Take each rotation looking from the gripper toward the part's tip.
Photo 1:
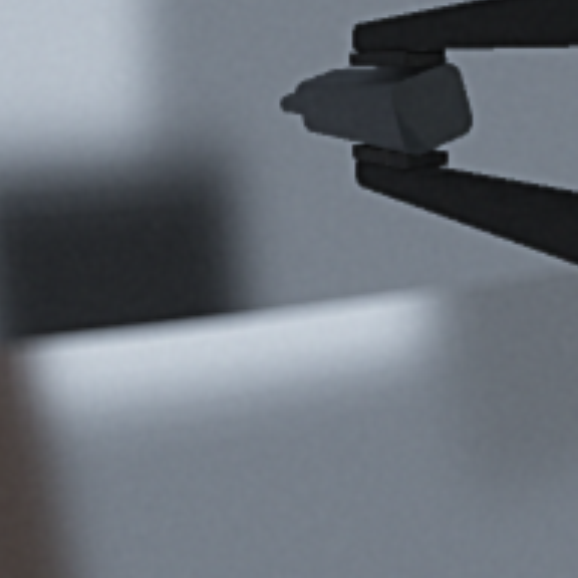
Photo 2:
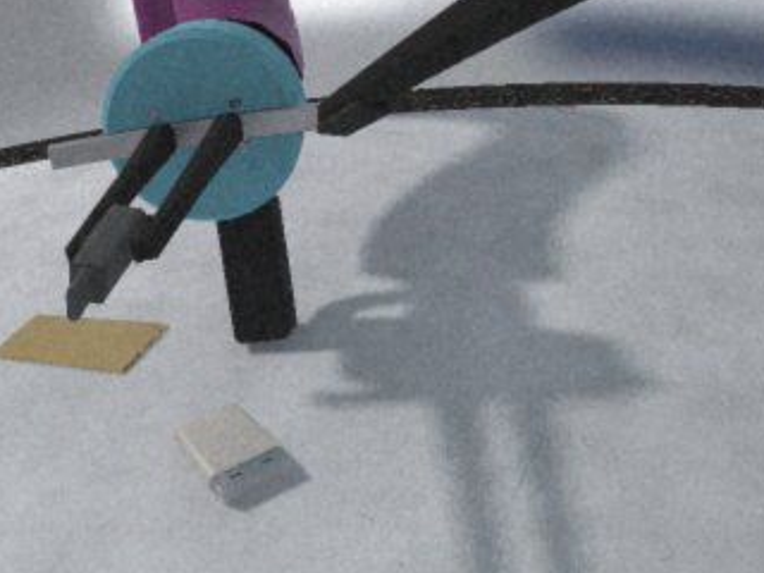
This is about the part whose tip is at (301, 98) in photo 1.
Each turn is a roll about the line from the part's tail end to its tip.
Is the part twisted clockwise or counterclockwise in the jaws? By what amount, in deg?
counterclockwise, 16.9°
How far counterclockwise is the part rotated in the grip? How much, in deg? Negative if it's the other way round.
16.9
